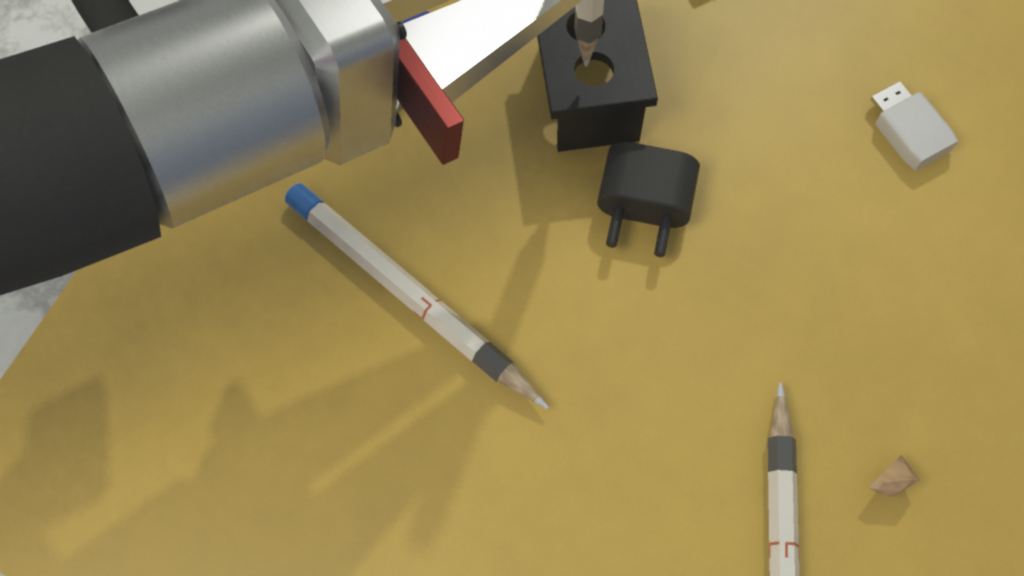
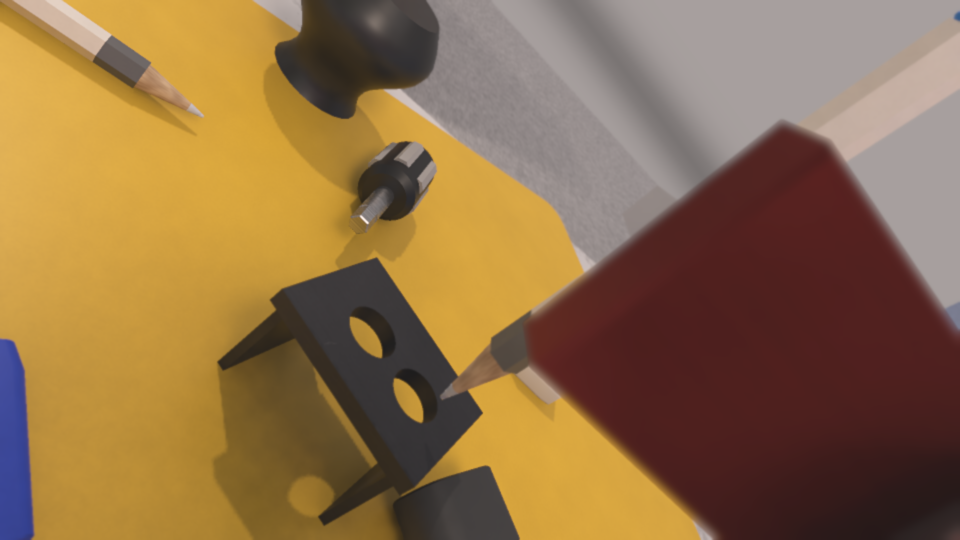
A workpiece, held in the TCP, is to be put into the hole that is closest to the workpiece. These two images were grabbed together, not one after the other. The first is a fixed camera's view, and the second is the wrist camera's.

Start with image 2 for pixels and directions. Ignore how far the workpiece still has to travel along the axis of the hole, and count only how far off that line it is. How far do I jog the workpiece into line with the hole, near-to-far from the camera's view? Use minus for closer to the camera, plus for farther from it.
+4 mm
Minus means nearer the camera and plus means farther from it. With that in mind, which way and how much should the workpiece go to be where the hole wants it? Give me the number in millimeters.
+4 mm
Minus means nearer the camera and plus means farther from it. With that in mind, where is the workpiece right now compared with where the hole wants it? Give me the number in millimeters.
-4 mm
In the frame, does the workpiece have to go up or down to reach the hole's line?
It has to go up in the frame.
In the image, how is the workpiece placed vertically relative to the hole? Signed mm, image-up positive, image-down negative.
-4 mm
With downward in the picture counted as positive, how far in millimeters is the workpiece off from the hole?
+4 mm
